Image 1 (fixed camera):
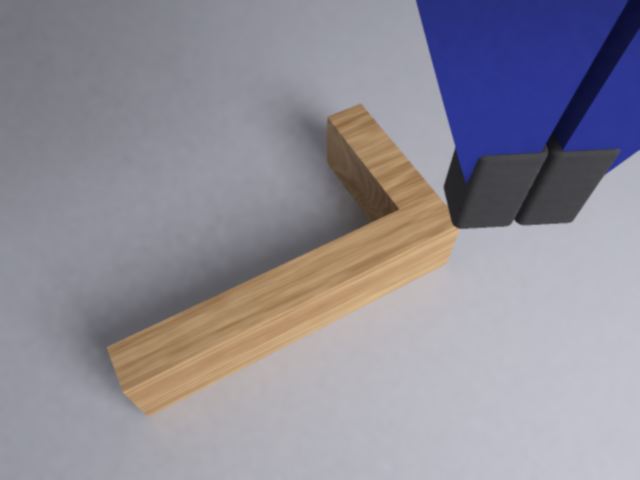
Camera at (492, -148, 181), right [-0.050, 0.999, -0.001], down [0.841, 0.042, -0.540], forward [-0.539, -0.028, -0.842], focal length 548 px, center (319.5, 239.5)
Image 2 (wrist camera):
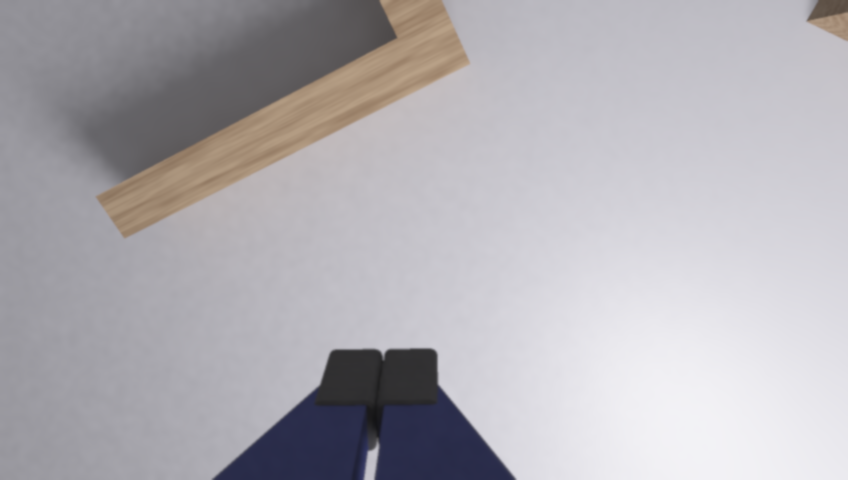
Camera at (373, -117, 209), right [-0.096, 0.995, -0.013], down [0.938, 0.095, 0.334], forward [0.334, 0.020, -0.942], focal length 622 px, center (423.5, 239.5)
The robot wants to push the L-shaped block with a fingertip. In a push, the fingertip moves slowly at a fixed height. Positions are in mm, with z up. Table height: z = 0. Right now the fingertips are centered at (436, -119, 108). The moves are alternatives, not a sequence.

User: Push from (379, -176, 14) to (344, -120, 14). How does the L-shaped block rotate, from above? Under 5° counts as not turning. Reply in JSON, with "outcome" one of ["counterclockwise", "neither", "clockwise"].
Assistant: {"outcome": "clockwise"}

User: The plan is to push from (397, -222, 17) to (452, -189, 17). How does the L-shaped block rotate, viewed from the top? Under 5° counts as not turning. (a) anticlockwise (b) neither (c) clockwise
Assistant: a

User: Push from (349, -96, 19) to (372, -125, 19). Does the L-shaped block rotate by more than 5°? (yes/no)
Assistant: no

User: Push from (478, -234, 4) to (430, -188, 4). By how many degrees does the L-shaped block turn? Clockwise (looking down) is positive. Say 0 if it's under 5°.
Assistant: 0
